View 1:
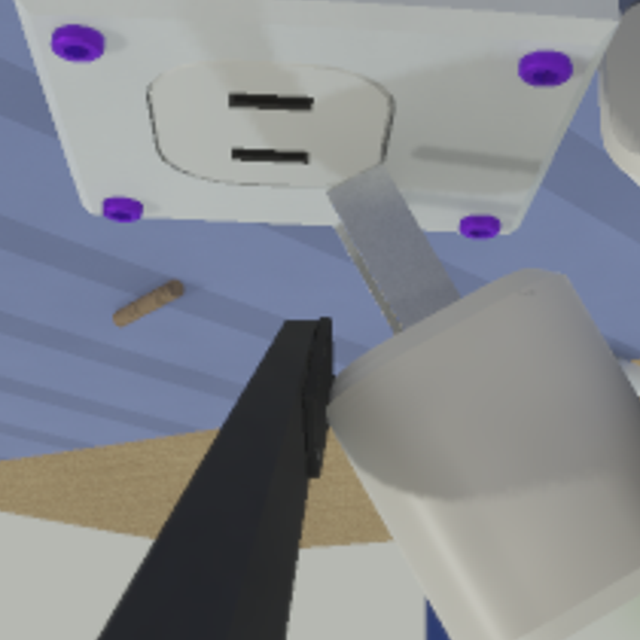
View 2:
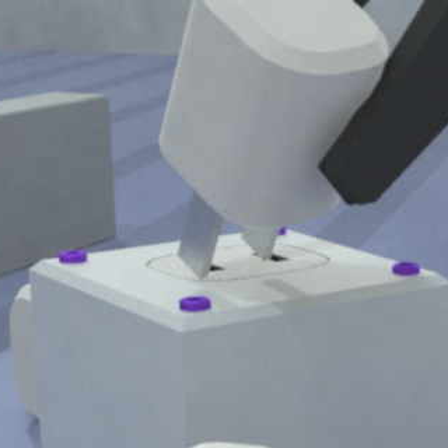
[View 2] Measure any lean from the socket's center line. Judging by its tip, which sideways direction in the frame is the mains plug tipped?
Left
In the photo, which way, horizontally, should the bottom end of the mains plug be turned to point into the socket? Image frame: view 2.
Right
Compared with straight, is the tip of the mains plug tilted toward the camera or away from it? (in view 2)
The tip is tilted 27° away from the camera.
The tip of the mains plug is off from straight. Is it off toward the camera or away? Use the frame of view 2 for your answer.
away
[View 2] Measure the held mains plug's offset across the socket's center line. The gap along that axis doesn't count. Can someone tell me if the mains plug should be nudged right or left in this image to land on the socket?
It should be nudged right.
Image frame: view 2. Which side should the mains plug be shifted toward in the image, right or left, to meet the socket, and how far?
Right, 2.5 mm
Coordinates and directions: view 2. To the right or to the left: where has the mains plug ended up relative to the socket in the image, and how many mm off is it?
To the left, 2.5 mm
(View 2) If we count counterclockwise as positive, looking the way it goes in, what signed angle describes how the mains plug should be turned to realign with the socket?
-8°
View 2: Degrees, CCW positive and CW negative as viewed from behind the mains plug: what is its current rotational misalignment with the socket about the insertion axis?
8°
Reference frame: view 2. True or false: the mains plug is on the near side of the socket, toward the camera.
True
